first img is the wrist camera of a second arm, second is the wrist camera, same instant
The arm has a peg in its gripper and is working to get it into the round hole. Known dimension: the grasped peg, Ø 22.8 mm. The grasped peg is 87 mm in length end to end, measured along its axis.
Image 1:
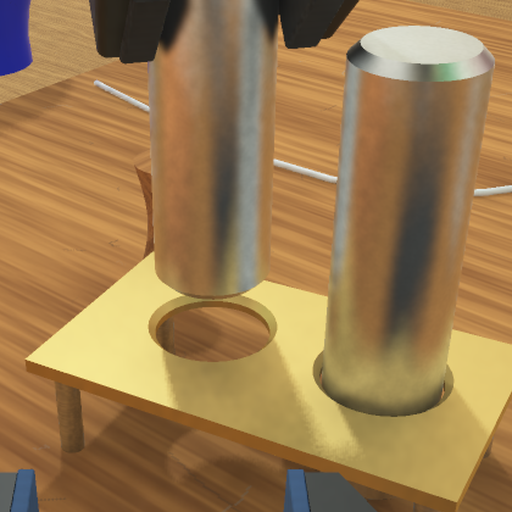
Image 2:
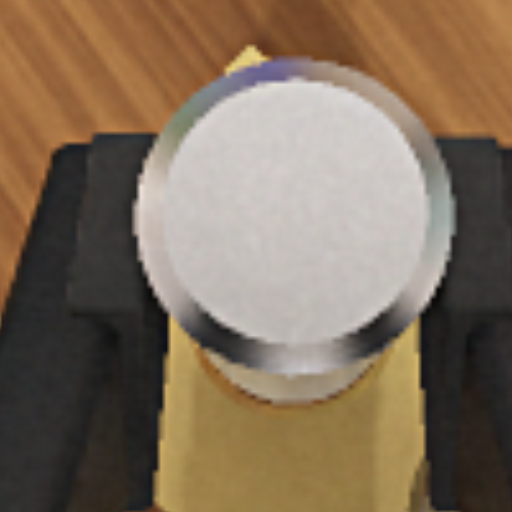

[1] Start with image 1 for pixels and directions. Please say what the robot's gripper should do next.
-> It's lined up and straight, so guide it straight in.
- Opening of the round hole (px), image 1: (212, 325)
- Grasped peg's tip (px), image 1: (212, 275)
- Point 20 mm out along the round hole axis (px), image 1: (212, 238)
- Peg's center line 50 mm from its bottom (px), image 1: (212, 21)
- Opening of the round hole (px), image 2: (293, 310)
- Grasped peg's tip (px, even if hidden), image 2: (293, 304)
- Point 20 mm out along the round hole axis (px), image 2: (293, 300)
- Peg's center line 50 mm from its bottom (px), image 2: (294, 262)
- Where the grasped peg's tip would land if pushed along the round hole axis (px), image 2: (293, 311)
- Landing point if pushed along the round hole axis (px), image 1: (212, 325)
